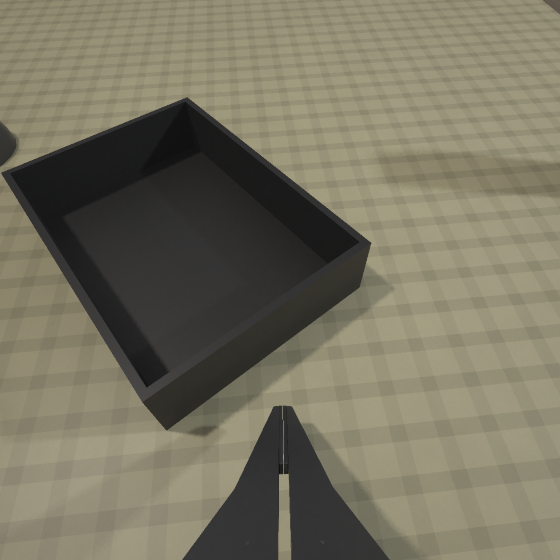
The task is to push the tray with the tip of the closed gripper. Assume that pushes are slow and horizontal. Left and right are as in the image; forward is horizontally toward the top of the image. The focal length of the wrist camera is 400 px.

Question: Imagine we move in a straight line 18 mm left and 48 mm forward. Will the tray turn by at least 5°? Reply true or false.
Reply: false

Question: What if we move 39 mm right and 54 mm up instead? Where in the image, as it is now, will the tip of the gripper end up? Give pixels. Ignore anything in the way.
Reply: (406, 352)
